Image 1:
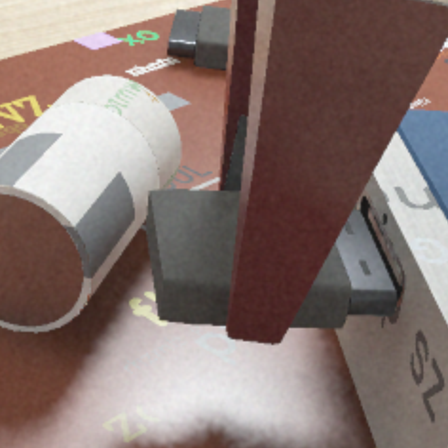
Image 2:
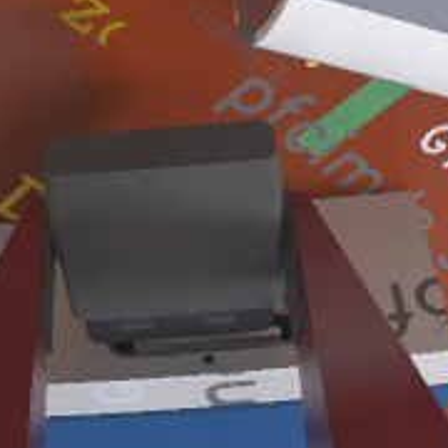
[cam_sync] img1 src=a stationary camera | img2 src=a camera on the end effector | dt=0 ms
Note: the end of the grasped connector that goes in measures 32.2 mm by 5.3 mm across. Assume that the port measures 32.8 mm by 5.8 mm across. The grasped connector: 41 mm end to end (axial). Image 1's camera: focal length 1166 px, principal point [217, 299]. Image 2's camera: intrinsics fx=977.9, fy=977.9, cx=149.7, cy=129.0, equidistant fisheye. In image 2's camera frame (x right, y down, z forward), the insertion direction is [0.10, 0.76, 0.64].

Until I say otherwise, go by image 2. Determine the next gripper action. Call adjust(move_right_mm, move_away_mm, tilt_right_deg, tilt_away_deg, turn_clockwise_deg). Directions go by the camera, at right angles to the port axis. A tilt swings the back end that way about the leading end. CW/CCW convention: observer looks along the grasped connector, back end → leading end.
adjust(4.5, -0.7, 0, 0, 0)
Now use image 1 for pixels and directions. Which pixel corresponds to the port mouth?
[380, 245]
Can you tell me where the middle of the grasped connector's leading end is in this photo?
[375, 260]
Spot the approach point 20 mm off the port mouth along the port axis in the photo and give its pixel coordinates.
[277, 241]
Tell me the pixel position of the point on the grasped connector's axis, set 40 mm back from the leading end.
[162, 252]
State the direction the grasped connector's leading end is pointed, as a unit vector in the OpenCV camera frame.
[0.99, 0.03, 0.16]
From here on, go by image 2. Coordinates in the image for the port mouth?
[207, 333]
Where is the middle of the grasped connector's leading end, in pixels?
[180, 326]
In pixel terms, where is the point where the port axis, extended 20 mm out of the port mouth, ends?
[200, 257]
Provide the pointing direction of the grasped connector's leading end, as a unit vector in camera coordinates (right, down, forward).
[0.10, 0.76, 0.64]
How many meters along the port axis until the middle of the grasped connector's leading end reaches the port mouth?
0.002 m
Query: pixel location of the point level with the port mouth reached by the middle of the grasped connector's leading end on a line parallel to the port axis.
[181, 333]
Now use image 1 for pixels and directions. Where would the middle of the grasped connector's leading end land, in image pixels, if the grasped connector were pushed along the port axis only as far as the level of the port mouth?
[385, 260]
